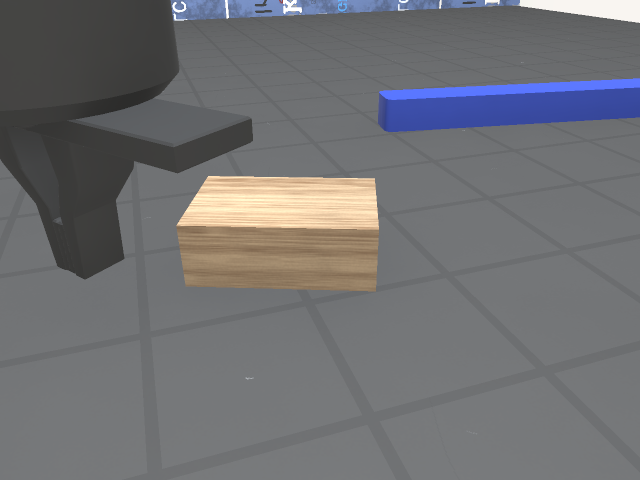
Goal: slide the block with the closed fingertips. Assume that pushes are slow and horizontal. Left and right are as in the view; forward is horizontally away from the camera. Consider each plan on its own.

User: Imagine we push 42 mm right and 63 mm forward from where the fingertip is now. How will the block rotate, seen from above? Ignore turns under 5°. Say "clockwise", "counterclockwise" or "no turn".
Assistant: clockwise

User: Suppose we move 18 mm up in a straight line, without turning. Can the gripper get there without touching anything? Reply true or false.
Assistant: true

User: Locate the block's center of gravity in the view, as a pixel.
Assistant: [285, 229]

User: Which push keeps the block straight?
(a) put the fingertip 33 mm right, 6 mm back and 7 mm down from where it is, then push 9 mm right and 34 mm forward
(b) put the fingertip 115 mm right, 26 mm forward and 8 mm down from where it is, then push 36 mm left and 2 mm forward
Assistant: (b)

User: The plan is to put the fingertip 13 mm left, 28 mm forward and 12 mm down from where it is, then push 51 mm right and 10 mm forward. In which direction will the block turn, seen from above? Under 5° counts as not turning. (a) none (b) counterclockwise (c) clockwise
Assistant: c

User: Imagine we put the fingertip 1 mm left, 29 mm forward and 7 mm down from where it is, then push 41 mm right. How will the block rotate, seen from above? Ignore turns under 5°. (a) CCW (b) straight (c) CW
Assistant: b

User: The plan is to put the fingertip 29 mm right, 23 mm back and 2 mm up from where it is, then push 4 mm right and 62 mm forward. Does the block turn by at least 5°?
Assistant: Yes

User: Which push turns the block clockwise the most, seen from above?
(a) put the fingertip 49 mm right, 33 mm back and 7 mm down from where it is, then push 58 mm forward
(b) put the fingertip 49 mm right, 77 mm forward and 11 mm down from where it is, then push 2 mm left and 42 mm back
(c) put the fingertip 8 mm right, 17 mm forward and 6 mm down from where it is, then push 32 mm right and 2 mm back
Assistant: (a)

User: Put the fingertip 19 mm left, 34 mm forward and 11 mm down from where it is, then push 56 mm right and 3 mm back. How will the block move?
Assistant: It slides along with almost no turn.

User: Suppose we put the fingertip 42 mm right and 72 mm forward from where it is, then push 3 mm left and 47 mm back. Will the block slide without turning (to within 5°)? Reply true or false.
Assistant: false

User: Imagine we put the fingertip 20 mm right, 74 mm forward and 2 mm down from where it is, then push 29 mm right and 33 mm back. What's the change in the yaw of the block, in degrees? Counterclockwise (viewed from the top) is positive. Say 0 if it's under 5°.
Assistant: 15

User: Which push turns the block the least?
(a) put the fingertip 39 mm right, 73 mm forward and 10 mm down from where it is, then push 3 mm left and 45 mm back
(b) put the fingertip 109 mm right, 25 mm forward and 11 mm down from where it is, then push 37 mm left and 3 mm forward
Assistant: (b)

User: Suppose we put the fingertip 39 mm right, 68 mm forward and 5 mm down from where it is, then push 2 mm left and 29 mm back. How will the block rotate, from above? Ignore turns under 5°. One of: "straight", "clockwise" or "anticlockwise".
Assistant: anticlockwise

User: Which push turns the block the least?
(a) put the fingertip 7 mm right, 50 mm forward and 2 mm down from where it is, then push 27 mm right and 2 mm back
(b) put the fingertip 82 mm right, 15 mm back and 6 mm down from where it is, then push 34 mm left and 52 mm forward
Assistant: (b)
